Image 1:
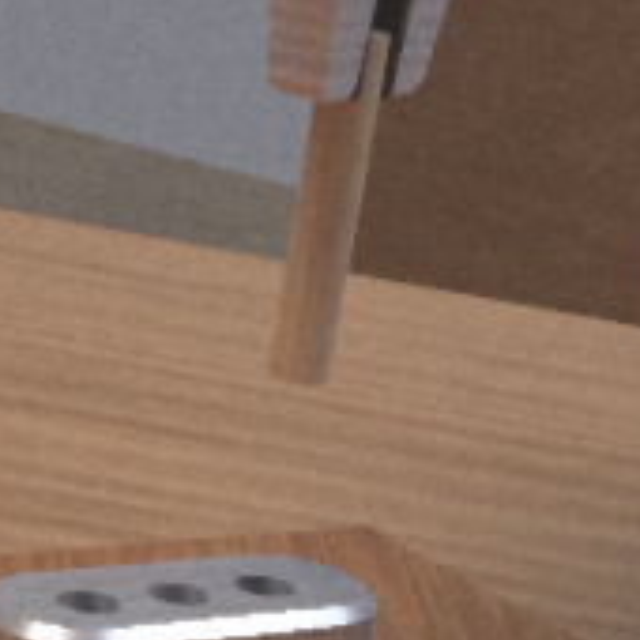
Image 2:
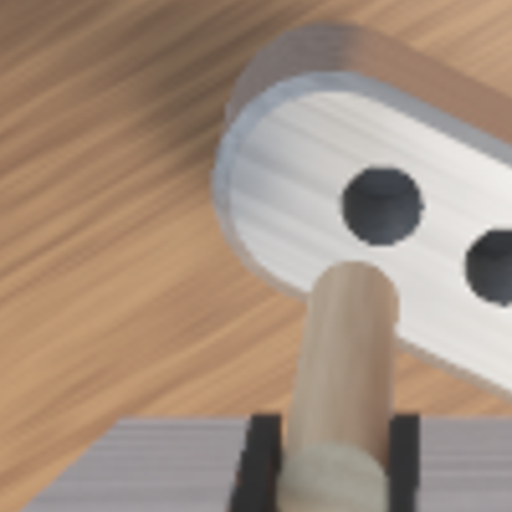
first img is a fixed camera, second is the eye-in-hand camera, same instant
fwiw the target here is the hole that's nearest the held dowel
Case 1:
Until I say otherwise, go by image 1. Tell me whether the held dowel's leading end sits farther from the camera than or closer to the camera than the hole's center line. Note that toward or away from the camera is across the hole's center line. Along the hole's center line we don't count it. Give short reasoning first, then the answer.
Image 1: tip at [297, 377], hole at [264, 586]
Image 2: tip at [353, 304], hole at [382, 206]
Let g be the gap along the axis, d the offset away from image 1's camera, and s the offset to the right in image 1
s ≈ -0.1 mm
In image 1 it looks 20.3 mm out along the axis: 0.95 g + 0.31 d = 20.3
In image 2 it looks -2.2 mm across the axis (right is positive): -0.93 d - 0.36 s = -2.2
Solving: g = 20.6 mm, d = 2.4 mm
=> farther

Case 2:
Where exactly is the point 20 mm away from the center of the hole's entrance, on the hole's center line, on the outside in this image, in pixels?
[296, 389]

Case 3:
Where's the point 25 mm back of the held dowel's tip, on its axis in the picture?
[343, 117]

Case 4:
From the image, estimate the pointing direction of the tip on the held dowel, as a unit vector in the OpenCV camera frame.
[-0.16, 0.93, 0.33]

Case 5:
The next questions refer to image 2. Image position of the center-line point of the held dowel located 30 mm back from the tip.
[334, 473]

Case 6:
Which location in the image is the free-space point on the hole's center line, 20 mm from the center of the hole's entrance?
[386, 286]

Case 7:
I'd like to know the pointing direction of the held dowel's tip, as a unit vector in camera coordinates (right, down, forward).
[0.01, -0.24, 0.97]

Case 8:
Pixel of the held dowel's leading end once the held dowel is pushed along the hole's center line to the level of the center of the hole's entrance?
[353, 219]

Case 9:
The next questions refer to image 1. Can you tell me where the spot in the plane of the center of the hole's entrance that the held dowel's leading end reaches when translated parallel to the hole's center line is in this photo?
[265, 578]
